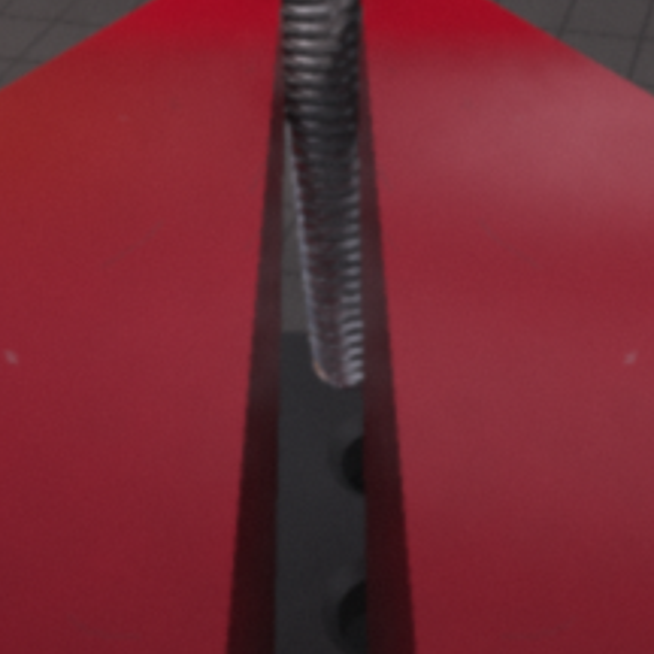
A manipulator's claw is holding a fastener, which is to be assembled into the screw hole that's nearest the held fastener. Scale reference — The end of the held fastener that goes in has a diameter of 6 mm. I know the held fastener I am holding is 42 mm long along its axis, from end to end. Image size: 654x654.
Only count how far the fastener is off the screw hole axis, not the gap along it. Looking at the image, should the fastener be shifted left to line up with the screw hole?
No
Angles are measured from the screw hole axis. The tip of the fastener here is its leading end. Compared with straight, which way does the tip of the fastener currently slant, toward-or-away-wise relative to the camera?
Toward the camera
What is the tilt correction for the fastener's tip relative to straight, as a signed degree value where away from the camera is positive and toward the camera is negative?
+3°
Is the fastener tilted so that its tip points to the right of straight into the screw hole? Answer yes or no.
yes
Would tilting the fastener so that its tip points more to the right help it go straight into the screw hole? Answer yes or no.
no
